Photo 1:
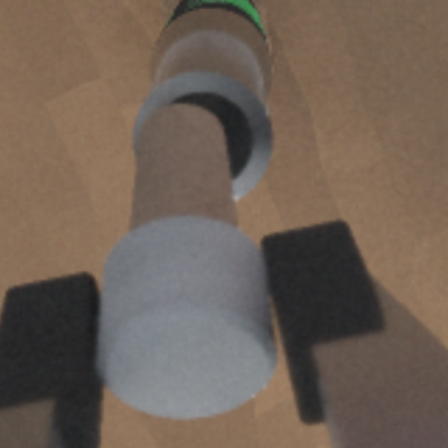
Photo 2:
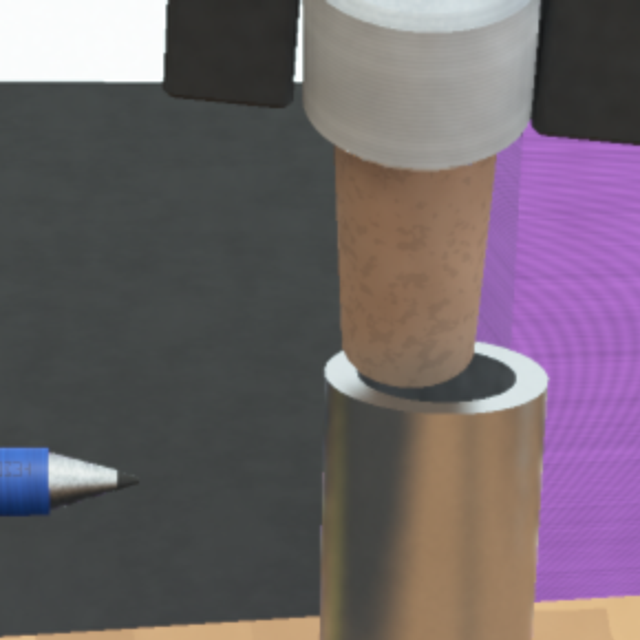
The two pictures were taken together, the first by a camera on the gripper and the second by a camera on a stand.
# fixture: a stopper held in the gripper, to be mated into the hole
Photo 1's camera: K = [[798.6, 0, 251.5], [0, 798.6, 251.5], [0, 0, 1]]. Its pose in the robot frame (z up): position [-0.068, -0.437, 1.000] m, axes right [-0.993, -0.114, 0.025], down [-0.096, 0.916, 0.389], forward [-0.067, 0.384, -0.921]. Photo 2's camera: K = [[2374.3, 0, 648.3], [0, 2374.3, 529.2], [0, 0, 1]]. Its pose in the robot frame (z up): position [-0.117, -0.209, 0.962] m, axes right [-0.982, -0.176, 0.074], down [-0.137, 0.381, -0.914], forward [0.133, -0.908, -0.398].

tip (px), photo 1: x=182, y=139
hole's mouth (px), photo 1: x=203, y=142
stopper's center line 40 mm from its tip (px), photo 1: x=188, y=367
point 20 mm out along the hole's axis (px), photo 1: x=197, y=185
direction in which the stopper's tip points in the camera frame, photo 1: [-0.08, -0.70, 0.71]
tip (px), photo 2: x=408, y=343
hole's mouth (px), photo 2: x=437, y=374
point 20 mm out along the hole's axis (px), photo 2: x=445, y=159
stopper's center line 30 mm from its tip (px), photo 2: x=419, y=66
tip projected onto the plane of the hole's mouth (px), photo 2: x=407, y=367
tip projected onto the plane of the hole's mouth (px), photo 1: x=183, y=135
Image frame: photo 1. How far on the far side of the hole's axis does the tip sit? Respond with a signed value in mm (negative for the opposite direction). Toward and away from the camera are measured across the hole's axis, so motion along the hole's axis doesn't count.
-0.4
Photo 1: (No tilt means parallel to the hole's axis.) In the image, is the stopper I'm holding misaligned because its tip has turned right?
No
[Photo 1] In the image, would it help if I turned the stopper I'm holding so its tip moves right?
Yes
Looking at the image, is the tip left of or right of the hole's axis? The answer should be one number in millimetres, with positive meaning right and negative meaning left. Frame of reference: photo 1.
-3.0
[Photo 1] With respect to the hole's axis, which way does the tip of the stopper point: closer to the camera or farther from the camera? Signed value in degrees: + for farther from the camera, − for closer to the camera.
-21
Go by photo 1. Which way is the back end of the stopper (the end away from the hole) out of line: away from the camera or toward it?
Away from the camera
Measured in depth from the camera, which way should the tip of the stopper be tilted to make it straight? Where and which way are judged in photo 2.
Toward the camera
